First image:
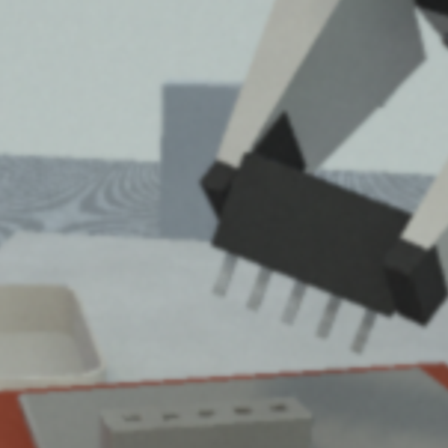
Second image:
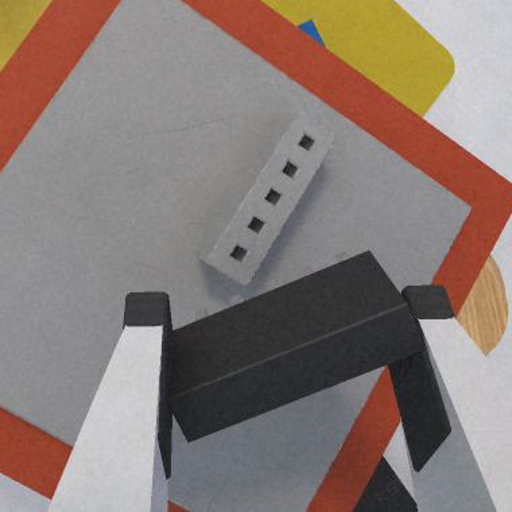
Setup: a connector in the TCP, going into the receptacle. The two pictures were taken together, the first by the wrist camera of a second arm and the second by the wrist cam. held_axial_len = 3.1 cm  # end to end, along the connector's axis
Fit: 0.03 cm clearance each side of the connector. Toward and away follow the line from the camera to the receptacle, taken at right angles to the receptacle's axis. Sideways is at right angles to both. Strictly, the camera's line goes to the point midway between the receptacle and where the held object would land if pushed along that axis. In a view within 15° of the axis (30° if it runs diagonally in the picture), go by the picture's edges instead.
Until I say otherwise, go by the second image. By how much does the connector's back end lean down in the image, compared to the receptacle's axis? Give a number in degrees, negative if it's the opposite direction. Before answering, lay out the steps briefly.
Leading end at (272,286)
30 mm back along its center line: (294,373)
If it were straight, that would be at (328,322)
The difference has a component of 61.0 px down in the image
At about 6.46 px/mm, that's 61.0 / 6.46 = 9.4 mm
Its back end leans asin(9.4 / 30) = 18° that way, so its leading end points up in the image
Answer: 18
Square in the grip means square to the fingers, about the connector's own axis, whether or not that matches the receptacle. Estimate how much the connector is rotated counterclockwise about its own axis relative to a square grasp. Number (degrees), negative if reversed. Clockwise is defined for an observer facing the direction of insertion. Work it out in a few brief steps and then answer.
Across its leading end, its midline runs from (197,316) to (348,255)
Square in the fingers, that would run from (190,288) to (353,284)
So it's rolled about 23° counterclockwise
Answer: 23
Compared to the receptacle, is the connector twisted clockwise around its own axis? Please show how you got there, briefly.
Across its leading end, its midline runs from (197,316) to (348,255)
Matched to the receptacle, that would run from (225,347) to (321,222)
So it's rolled about 32° clockwise
Answer: Yes
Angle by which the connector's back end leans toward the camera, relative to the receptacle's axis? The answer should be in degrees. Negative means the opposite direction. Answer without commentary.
4
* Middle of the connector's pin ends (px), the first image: (285,323)
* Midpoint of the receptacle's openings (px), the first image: (206,412)
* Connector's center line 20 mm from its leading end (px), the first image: (320,234)
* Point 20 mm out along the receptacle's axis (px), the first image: (210,321)
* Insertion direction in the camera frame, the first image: [-0.02, 0.93, 0.37]
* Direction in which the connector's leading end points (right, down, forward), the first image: [-0.33, 0.90, 0.27]
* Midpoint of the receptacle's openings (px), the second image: (274,197)
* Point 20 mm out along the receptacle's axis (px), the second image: (303,200)
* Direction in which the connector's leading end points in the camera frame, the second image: [-0.02, -0.22, 0.97]
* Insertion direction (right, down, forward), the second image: [-0.20, 0.05, 0.98]
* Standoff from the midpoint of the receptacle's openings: 17.2 mm
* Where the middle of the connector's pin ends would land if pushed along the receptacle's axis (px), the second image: (250,272)
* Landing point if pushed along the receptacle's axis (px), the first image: (281,398)
